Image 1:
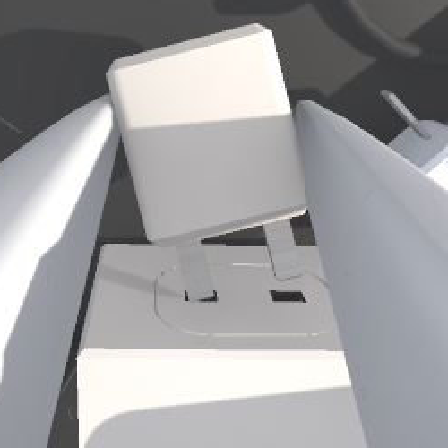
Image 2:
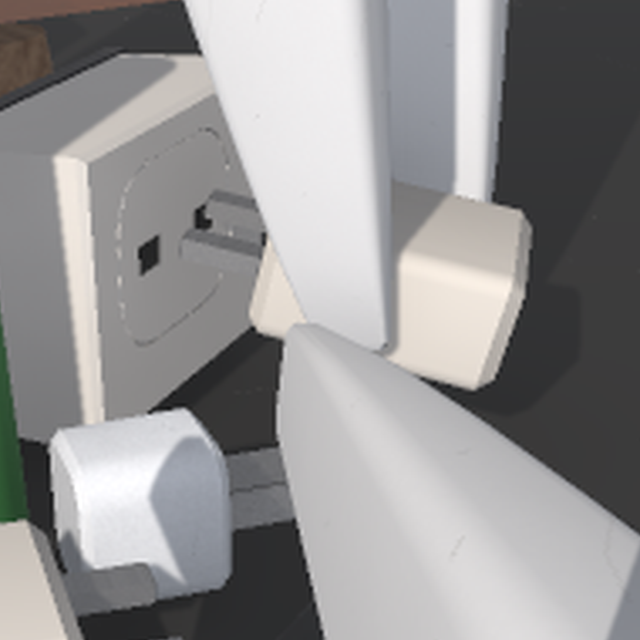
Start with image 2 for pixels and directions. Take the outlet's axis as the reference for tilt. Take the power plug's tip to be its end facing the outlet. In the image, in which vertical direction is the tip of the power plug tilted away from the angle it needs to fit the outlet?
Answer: Up

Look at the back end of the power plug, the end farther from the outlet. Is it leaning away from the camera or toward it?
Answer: Away

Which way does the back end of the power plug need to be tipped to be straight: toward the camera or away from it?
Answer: The back end needs to be tipped toward the camera.

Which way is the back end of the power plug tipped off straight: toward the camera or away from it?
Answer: The back end is tipped away from the camera.

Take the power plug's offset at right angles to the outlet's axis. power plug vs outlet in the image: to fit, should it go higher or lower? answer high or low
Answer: low

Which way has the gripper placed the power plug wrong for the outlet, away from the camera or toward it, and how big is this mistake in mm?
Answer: Toward the camera, 0.9 mm.

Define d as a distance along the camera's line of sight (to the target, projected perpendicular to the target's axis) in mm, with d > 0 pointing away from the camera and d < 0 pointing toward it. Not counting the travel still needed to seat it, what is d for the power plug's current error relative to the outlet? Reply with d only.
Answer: -0.9
